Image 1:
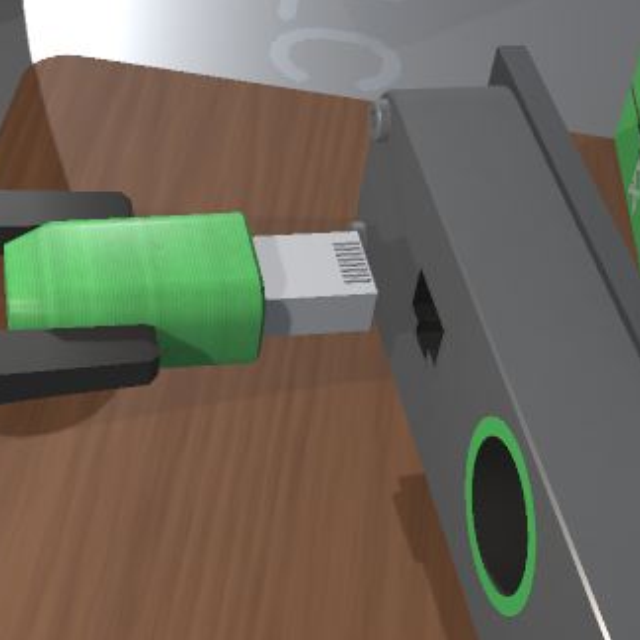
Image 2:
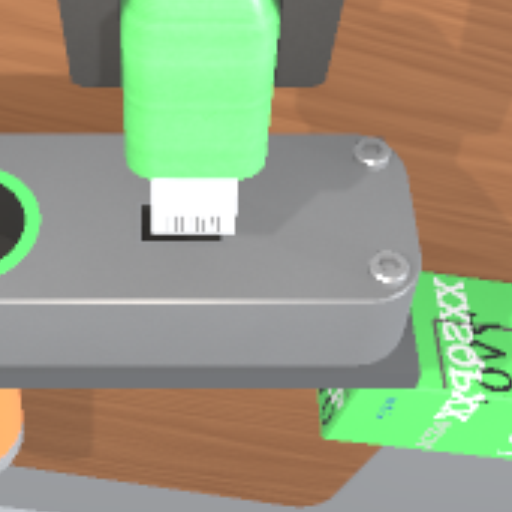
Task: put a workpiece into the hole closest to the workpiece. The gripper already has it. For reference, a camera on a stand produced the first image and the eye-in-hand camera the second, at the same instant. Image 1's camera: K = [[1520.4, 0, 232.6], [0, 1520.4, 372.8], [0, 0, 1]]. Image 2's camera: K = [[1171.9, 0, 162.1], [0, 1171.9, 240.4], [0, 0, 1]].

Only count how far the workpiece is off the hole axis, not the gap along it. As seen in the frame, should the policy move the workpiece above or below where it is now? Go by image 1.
Below

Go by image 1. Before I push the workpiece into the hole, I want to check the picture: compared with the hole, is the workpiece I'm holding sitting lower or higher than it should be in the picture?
higher

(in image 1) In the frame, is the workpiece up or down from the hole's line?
It's up from the line in the frame.

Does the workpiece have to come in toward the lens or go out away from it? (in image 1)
out
